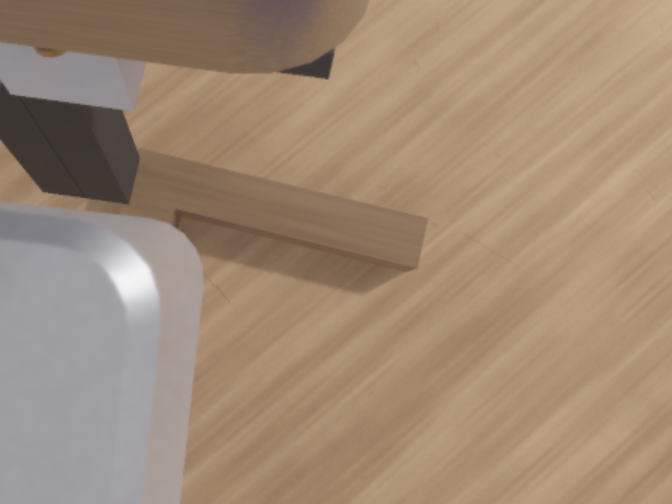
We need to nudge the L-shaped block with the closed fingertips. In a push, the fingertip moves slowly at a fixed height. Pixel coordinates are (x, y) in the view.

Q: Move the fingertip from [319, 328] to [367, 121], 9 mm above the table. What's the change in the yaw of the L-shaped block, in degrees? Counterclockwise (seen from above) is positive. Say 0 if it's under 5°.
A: 49
